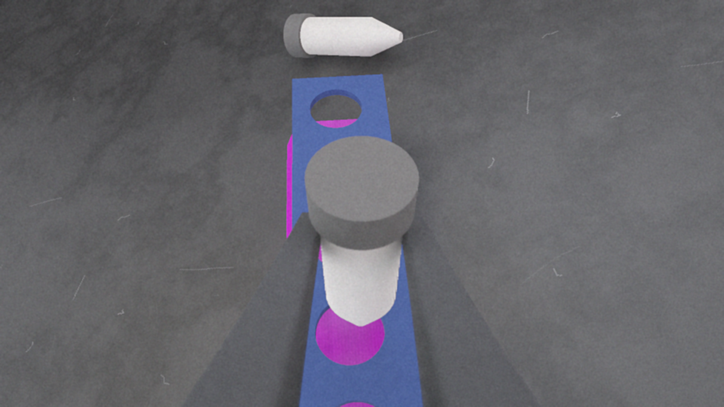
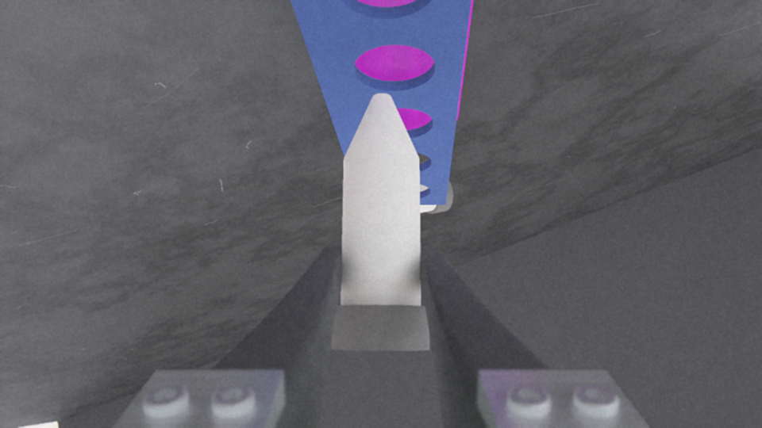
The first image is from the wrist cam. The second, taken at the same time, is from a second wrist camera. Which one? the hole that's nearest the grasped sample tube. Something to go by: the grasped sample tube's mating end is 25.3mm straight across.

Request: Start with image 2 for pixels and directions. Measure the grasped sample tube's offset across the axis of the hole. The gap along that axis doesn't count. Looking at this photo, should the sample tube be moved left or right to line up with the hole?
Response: It should be moved right.
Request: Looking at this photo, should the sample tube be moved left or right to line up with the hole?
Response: It should be moved right.
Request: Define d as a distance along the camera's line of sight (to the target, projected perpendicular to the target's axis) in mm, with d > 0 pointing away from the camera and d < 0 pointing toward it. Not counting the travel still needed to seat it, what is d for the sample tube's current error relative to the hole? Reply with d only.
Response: 0.9
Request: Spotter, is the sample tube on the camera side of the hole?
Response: No
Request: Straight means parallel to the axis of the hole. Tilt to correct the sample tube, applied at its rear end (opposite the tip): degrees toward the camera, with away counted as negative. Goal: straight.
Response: 5°
